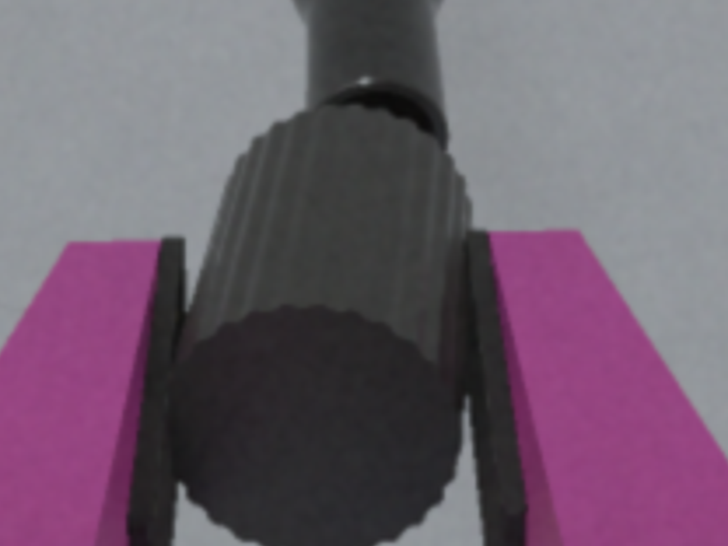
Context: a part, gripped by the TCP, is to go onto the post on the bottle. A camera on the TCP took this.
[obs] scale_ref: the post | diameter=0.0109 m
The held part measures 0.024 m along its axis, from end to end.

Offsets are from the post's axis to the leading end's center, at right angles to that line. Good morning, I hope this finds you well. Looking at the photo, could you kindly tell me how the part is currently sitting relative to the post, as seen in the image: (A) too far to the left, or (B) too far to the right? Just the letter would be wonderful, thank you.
A
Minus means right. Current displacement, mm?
2.4 mm
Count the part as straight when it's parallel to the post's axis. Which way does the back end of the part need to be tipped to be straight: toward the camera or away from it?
The back end needs to be tipped away from the camera.
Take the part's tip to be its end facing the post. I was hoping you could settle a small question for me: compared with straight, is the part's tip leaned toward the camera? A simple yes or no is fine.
No
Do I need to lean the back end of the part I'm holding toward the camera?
No.
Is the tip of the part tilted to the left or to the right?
The tip is tilted to the right.
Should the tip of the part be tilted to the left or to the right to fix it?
The tip should be tilted to the left.
